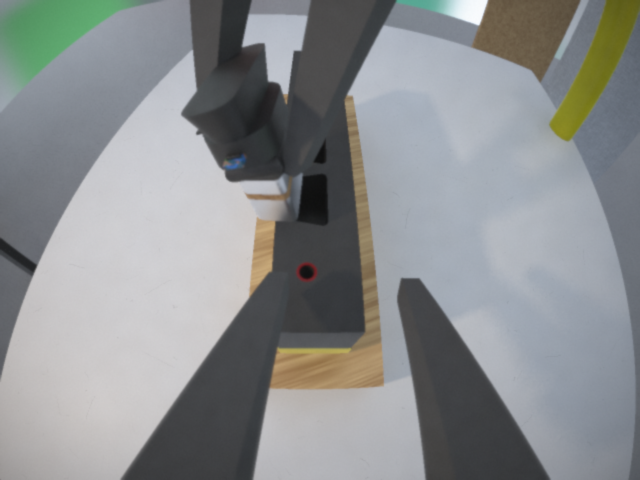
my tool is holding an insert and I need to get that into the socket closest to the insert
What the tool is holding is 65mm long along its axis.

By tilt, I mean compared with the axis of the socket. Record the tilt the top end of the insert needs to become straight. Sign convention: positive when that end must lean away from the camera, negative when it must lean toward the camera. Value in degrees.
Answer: -8°

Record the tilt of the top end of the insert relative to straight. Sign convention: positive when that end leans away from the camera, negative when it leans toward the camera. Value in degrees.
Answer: 8°

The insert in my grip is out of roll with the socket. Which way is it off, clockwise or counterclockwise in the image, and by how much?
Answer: Clockwise, by 2°.

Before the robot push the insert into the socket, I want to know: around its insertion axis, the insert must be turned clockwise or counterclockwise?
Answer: Counterclockwise

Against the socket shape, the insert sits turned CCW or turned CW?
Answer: CW

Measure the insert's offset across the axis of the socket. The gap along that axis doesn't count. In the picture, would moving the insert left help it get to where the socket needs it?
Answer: No

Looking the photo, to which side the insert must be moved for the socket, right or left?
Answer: Right

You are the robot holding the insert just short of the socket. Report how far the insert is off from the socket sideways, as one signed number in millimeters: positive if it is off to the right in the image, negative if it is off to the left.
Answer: -12.9 mm

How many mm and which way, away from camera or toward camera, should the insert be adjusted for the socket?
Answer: 3.8 mm away from the camera.

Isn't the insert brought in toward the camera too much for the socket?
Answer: Yes

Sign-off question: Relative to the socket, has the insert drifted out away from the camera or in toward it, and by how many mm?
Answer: In toward the camera, 3.8 mm

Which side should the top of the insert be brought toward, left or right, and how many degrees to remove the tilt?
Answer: Right, 13°

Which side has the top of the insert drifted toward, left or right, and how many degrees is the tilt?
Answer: Left, 13°
